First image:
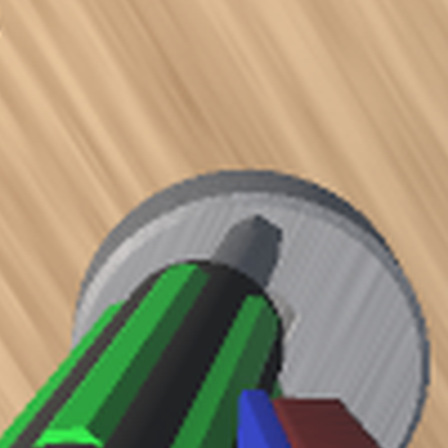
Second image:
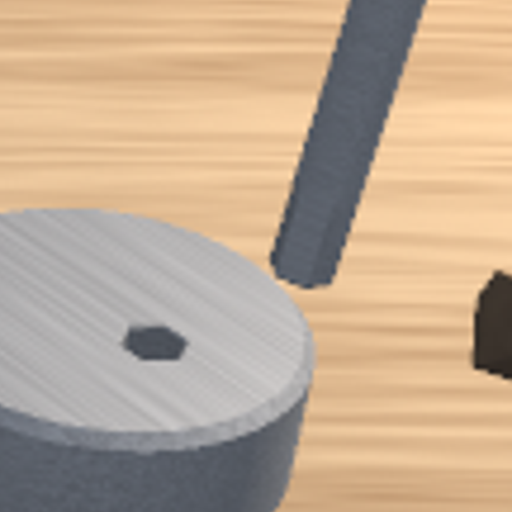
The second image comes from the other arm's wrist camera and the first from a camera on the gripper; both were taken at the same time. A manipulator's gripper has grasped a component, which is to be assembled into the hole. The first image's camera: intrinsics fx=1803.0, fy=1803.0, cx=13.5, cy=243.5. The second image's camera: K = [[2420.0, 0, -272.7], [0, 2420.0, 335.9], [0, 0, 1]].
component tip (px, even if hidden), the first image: [256, 241]
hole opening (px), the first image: [268, 319]
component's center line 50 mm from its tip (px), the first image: [207, 329]
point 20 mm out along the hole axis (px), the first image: [279, 364]
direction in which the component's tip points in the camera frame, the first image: [0.22, -0.18, 0.96]
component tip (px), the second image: [299, 276]
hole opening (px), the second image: [153, 342]
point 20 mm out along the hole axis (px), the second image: [180, 186]
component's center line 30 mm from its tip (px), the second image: [383, 14]
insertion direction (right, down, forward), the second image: [-0.05, 0.83, 0.56]
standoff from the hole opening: 12 mm
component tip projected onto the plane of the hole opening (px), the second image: [279, 369]
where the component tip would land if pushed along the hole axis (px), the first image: [250, 219]

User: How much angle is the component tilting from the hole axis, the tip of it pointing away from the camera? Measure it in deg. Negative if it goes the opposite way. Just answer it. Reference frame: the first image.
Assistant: 6

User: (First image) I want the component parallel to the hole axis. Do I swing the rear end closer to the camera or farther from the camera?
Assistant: farther

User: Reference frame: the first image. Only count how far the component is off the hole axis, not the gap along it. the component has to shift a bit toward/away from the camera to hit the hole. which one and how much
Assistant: away, 14 mm

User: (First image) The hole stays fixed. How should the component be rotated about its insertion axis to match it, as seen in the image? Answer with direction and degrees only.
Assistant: clockwise 22 degrees

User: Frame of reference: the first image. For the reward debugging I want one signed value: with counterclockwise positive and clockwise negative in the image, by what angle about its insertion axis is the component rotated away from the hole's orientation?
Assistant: 22°
